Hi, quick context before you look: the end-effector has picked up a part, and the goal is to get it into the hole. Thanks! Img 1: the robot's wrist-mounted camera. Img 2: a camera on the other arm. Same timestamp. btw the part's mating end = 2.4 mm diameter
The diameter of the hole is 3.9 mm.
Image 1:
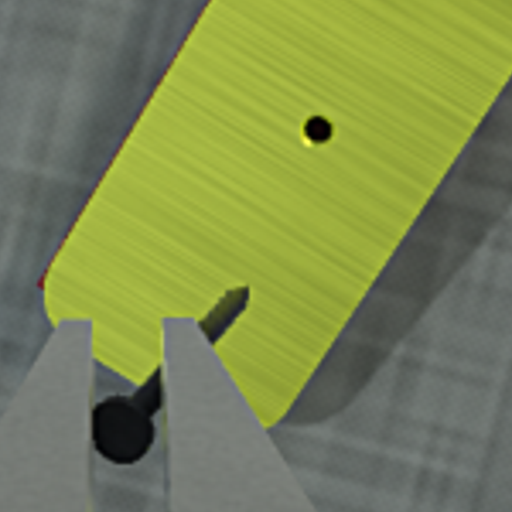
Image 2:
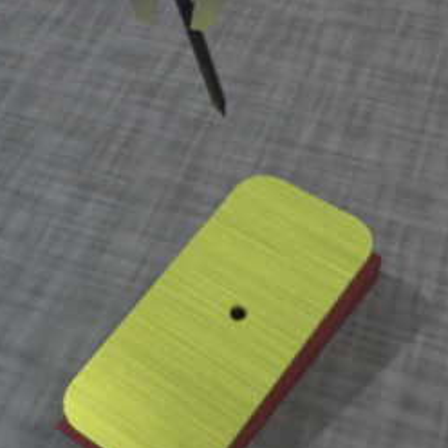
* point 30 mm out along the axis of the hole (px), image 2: (236, 239)
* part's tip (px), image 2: (224, 116)

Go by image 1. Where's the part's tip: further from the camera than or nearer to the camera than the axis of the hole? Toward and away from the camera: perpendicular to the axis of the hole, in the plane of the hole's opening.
nearer

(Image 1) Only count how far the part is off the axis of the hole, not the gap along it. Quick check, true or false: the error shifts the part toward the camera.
True
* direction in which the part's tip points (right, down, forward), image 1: [0.37, -0.19, 0.91]

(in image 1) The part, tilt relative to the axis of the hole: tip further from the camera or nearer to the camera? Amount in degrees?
4° nearer

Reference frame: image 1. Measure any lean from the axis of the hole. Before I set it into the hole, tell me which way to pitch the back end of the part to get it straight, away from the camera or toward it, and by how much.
Toward the camera by 4°
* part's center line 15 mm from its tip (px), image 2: (202, 53)
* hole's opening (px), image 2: (237, 312)
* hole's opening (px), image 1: (317, 131)

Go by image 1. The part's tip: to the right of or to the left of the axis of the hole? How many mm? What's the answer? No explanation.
3 mm left

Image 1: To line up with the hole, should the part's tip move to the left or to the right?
right

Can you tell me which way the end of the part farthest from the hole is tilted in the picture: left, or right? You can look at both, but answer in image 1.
Left
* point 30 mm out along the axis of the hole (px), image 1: (298, 206)
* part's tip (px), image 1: (248, 286)
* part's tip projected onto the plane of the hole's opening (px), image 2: (230, 300)
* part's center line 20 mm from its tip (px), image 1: (170, 374)
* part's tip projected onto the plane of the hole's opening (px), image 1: (302, 107)
